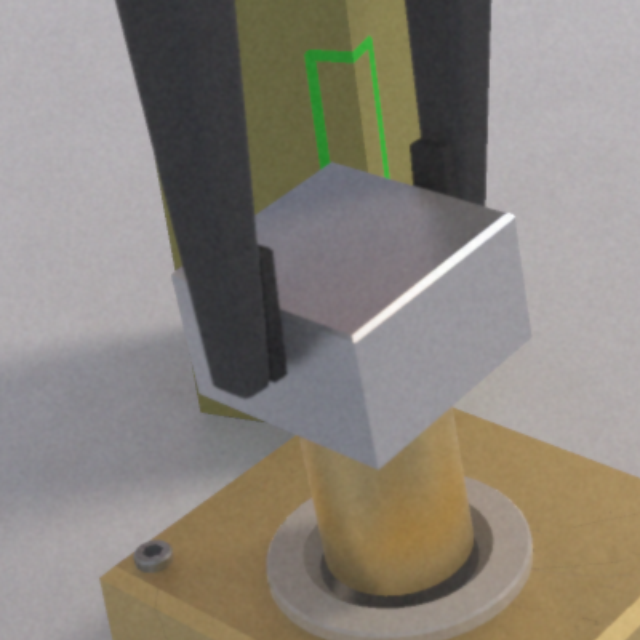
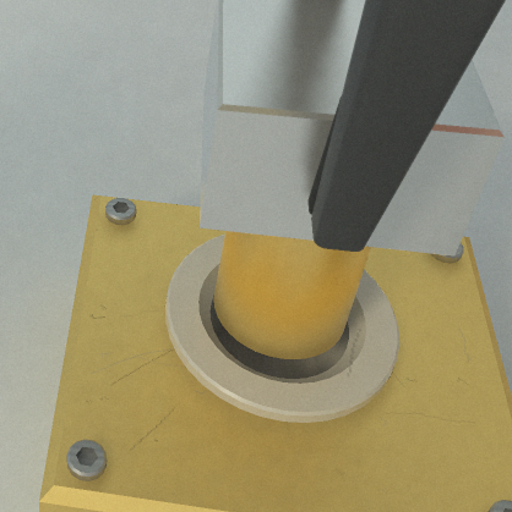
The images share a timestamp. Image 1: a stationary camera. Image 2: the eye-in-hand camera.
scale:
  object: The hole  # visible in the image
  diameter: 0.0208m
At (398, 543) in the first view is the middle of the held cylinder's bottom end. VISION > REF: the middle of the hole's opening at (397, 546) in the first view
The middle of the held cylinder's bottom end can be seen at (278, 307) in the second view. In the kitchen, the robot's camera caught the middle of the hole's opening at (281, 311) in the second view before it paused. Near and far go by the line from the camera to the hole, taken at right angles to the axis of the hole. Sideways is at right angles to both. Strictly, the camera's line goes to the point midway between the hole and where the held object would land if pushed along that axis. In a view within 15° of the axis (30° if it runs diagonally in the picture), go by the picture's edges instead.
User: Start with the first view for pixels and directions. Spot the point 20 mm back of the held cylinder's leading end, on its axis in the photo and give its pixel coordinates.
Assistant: (375, 418)

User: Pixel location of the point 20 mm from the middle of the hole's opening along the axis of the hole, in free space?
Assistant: (380, 416)

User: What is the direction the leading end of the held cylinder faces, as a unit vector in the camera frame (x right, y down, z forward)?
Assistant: [0.17, 0.88, 0.44]

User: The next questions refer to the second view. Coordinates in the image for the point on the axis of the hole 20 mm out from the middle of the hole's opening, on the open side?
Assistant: (307, 221)

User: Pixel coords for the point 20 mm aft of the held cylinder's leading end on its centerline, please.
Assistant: (303, 209)

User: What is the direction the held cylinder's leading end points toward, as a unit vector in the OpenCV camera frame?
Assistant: [-0.01, 0.78, 0.62]

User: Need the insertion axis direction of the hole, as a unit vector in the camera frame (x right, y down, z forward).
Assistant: [0.00, 0.74, 0.67]

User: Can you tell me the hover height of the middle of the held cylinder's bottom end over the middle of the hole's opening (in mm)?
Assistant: 0.8

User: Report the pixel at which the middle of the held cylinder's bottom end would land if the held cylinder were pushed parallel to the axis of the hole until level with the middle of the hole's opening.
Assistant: (277, 310)

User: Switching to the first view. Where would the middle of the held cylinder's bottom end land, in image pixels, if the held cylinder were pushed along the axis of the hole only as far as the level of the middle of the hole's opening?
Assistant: (399, 548)

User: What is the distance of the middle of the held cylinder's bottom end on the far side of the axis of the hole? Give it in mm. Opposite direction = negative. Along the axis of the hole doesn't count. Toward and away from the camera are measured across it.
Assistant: -0.5

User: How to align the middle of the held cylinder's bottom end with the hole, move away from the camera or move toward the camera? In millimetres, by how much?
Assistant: 0.5 mm away

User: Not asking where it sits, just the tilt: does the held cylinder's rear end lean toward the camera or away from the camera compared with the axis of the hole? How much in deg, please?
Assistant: 3 deg toward

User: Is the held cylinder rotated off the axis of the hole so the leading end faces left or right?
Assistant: Right

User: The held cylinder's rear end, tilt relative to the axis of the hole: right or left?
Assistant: Left
